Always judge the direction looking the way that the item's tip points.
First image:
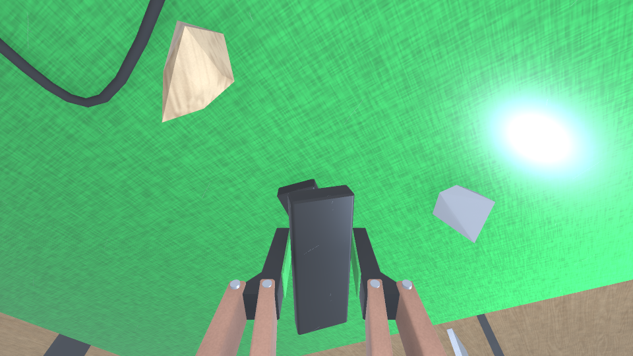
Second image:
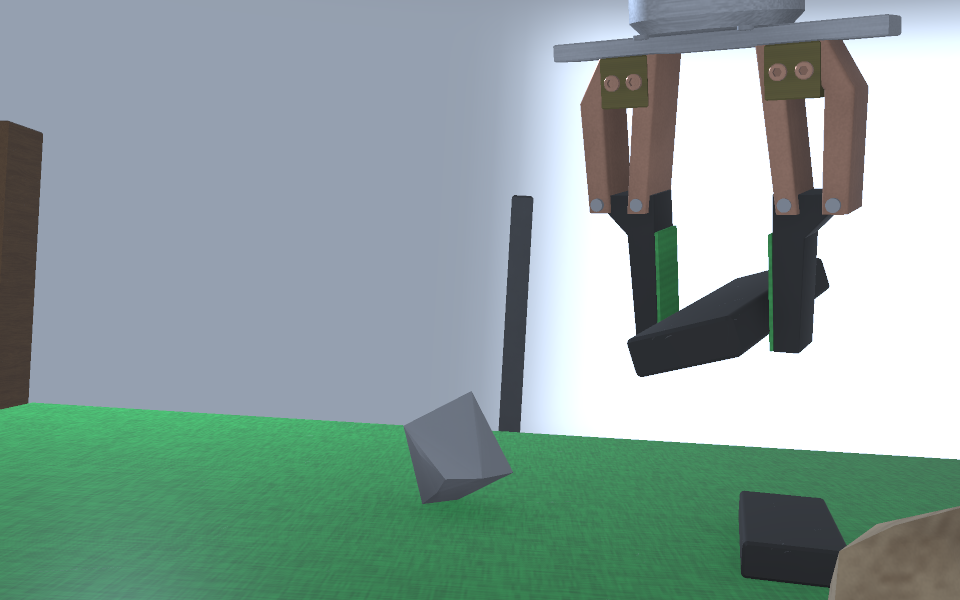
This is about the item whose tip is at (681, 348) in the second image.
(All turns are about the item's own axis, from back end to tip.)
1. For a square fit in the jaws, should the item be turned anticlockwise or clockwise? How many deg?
anticlockwise, 16 deg

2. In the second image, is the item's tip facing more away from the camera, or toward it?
toward
